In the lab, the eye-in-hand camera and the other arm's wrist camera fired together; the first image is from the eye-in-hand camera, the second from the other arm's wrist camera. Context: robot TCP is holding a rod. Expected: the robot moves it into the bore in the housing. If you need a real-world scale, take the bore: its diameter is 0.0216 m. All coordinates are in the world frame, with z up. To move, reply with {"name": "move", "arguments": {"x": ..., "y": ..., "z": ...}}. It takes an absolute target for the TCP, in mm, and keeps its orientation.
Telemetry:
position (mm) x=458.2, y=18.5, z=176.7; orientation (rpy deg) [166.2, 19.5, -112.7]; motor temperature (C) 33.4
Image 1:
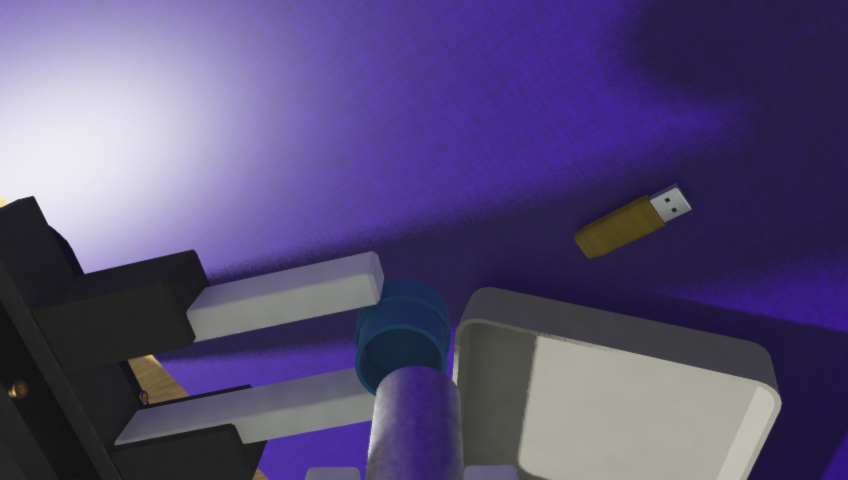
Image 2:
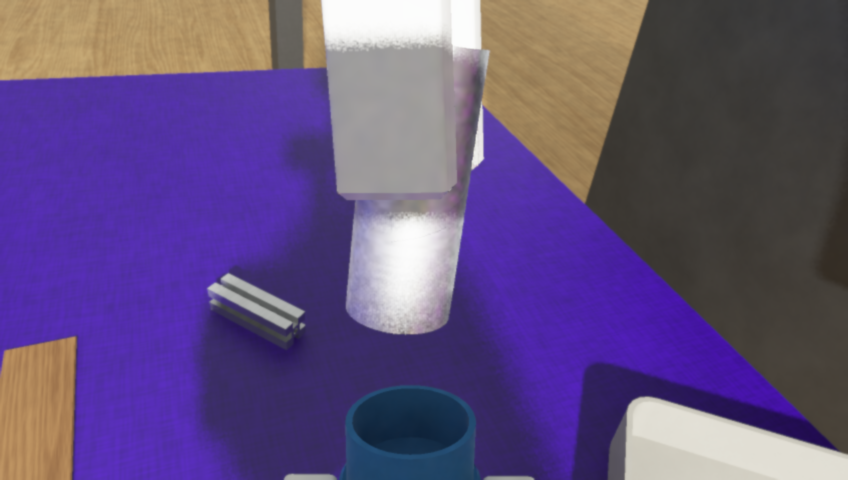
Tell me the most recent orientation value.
[166.2, 19.5, -112.7]

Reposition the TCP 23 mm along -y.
{"name": "move", "arguments": {"x": 458.2, "y": -4.5, "z": 176.7}}
